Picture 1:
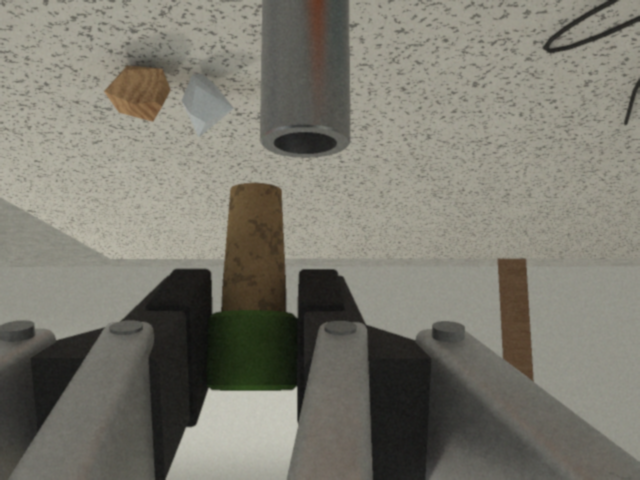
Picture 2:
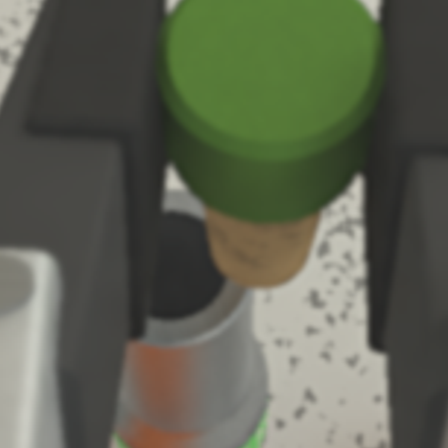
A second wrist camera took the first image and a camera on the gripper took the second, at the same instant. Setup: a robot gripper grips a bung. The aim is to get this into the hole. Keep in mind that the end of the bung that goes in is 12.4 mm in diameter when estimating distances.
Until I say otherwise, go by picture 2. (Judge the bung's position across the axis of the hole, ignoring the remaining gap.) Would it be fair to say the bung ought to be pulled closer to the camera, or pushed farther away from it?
pushed
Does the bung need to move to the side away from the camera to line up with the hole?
Yes
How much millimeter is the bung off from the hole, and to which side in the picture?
9.7 mm to the right
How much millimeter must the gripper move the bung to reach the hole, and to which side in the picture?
9.7 mm to the left
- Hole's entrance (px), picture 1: (305, 143)
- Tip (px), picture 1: (256, 190)
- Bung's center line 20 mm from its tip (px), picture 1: (254, 289)
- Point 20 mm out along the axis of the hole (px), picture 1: (304, 239)
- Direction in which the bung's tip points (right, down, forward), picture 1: [0.00, -0.98, 0.19]
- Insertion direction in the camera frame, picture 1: [0.00, -0.98, 0.19]
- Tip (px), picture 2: (261, 242)
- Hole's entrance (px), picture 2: (170, 264)
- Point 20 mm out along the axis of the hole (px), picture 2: (160, 191)
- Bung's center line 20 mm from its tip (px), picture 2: (265, 159)
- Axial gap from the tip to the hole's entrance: 10.2 mm
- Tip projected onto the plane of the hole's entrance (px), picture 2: (259, 276)
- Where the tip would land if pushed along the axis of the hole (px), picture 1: (256, 141)
